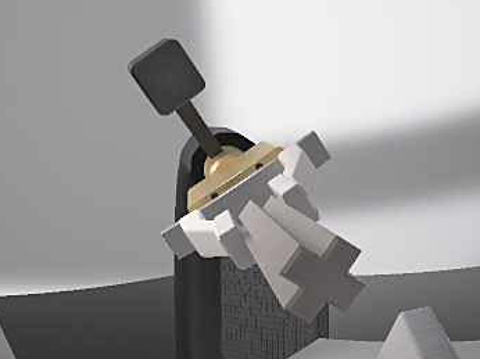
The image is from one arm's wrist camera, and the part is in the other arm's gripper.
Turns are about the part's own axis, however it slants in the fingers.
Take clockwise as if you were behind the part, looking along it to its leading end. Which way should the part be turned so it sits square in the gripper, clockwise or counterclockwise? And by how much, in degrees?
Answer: 22.1° counterclockwise

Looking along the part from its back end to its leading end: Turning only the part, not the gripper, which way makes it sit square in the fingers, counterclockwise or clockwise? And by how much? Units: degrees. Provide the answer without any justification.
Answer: 22.1° counterclockwise

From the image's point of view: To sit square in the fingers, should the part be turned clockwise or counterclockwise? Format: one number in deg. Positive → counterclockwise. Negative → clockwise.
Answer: -22.1

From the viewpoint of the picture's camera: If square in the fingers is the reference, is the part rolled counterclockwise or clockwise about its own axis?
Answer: counterclockwise
